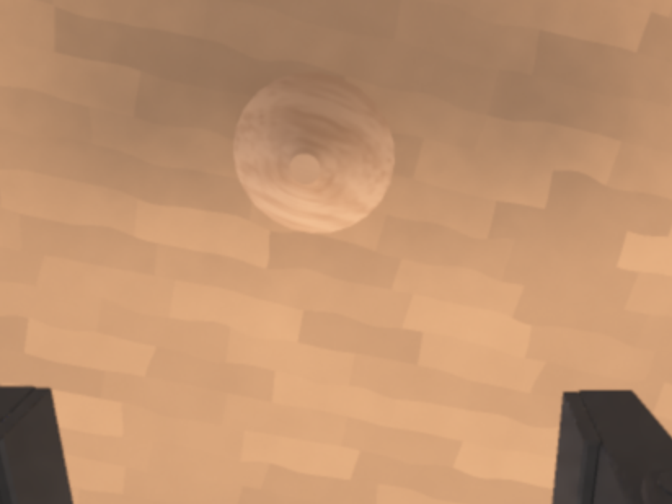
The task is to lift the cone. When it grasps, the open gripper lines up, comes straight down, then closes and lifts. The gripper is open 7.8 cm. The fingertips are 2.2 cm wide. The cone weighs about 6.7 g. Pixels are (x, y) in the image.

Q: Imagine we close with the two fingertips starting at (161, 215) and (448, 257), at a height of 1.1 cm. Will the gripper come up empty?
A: Yes
